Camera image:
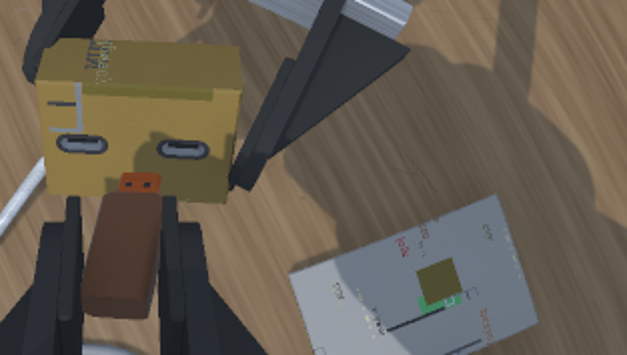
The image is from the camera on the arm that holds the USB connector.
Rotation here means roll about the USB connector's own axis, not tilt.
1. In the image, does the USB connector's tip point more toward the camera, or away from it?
Away
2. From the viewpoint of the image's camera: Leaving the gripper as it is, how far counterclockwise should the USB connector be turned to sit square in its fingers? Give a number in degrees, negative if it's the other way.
-12
